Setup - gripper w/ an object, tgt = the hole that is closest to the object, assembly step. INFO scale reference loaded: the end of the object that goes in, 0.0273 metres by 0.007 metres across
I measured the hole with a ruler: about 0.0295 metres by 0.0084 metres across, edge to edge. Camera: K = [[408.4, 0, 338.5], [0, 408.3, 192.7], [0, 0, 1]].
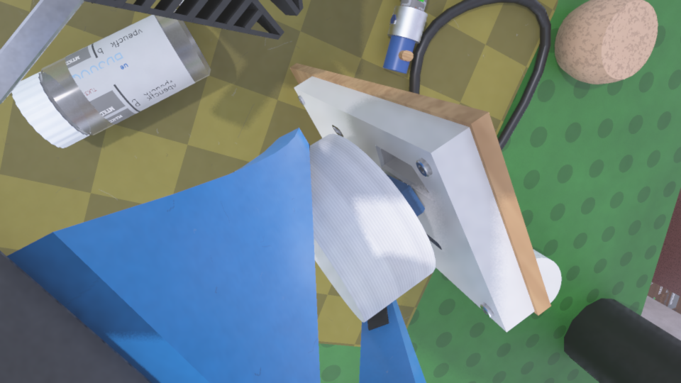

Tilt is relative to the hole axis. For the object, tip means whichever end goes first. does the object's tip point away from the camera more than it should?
yes
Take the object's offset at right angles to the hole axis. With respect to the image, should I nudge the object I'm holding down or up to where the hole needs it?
up
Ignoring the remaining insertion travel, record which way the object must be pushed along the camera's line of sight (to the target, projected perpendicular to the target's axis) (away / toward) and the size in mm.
Toward, 5 mm
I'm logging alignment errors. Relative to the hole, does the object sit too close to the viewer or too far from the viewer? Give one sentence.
It sits too far from the viewer.
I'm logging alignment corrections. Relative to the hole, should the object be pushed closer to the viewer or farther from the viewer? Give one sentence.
It should be pushed closer to the viewer.
